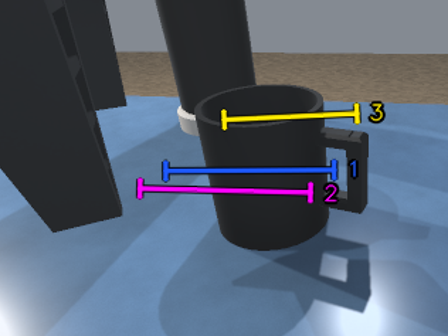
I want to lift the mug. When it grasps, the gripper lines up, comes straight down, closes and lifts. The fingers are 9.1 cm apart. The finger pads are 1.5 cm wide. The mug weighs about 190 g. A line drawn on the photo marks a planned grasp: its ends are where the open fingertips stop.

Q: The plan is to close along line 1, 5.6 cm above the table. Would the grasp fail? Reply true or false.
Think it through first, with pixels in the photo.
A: Open fingertips: (165, 170) and (334, 169)
Way in: clear.
The fingers overlap it by 2.4 cm from their tips.
They meet a corner or a slope.
That's too steep for friction to hold.
Answer: true
